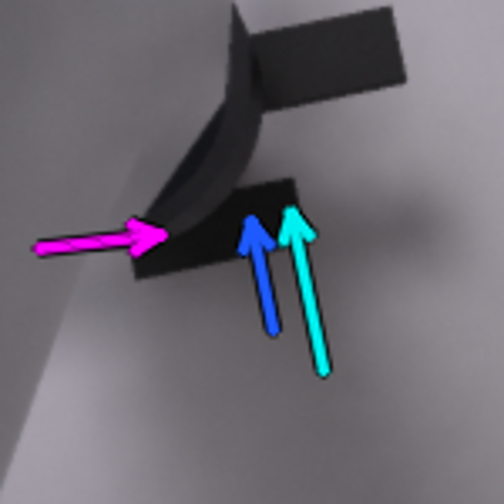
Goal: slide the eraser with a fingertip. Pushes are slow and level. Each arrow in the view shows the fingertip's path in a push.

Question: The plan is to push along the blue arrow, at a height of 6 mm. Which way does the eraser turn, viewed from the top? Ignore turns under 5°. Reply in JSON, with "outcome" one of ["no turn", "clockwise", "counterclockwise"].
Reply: {"outcome": "counterclockwise"}
